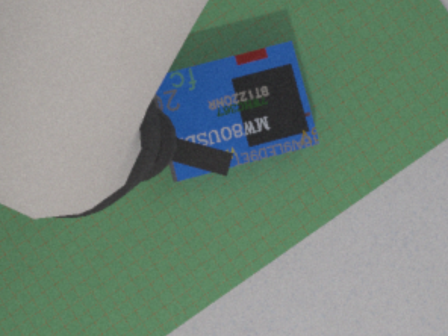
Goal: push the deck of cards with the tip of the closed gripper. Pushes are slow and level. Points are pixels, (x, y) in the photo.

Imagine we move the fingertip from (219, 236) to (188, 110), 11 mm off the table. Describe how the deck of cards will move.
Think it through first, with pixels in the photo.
In the photo, it goes mostly up.
The center of mass is at (233, 110).
The push's line passes left of the center of mass.
Pushing up, left of the center of mass, turns it clockwise.
Answer: It slides, and turns clockwise by about 40° (seen from above).
